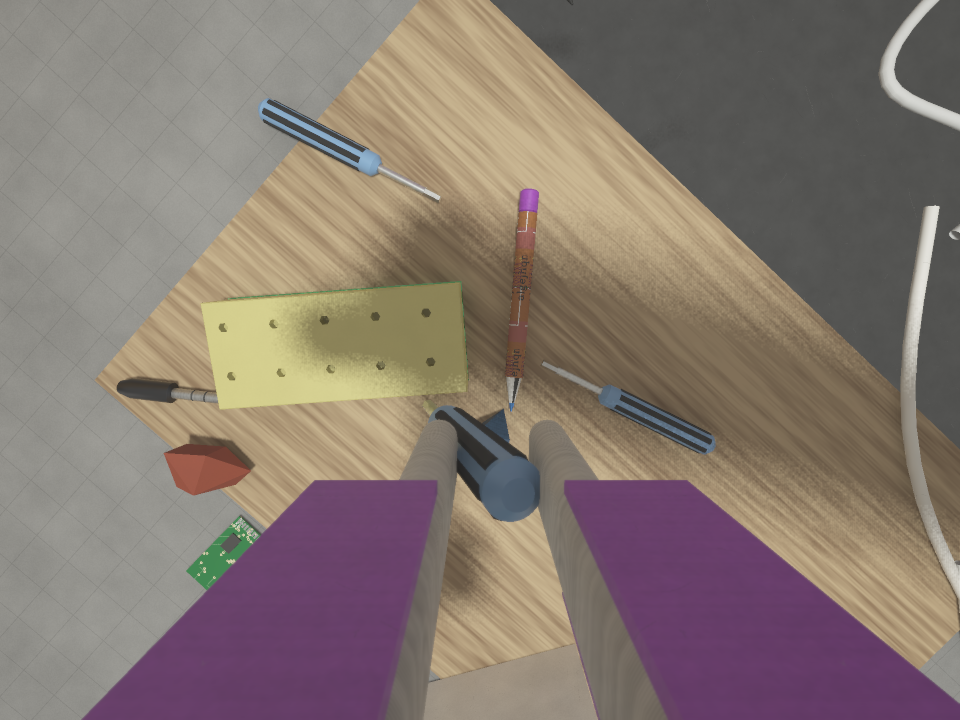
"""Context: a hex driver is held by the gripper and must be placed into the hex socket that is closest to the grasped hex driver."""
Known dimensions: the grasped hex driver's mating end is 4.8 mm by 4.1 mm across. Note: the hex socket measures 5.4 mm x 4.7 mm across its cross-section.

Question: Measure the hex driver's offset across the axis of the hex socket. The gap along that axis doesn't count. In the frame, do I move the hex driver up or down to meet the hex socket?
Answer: up

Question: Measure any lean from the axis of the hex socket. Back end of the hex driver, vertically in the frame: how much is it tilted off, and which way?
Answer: 7°, up

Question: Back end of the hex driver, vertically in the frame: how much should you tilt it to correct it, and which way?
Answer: 7°, down

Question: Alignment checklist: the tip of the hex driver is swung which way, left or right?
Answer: left

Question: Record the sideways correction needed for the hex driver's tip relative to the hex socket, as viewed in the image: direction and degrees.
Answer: Right, 14°

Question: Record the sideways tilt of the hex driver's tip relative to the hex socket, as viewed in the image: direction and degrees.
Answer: Left, 14°

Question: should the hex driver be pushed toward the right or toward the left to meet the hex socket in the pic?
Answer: toward the left

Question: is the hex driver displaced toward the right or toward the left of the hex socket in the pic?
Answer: toward the right
